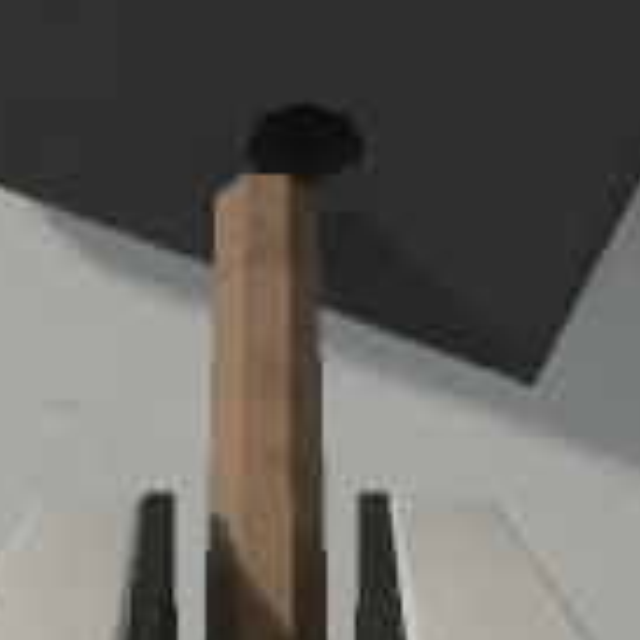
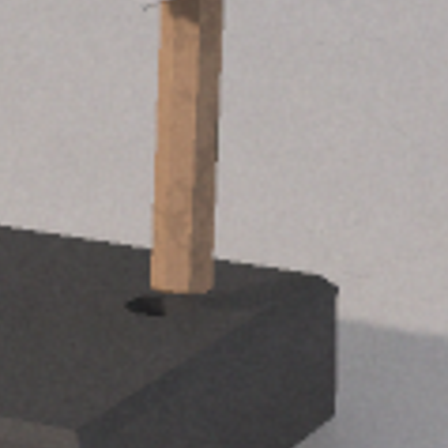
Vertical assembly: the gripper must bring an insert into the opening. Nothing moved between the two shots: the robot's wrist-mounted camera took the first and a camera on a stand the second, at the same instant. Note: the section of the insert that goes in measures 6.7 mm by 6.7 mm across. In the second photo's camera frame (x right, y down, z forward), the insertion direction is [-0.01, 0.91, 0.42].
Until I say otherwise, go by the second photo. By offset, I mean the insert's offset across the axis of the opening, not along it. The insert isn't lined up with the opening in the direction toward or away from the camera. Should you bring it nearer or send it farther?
Farther
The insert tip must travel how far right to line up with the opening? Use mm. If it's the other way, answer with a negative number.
-3
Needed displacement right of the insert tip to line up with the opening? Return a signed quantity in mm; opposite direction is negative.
-3
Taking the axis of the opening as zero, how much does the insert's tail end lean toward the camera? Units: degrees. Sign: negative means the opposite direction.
-9
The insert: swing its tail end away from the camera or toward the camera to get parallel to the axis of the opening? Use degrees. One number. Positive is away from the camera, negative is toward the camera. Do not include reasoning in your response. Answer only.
-9
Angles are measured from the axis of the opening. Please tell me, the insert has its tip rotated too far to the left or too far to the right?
Too far to the left.
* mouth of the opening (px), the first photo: (307,153)
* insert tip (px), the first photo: (266,210)
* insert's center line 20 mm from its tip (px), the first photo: (266,414)
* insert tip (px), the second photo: (181,290)
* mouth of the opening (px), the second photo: (159,305)
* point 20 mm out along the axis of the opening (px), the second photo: (157,136)
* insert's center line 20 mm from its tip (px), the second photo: (188,113)
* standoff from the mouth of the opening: 3 mm
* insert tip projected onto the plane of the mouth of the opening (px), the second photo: (181,313)
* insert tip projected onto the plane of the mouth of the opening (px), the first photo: (273,186)
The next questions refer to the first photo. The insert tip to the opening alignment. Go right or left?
right
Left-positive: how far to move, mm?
-2 mm
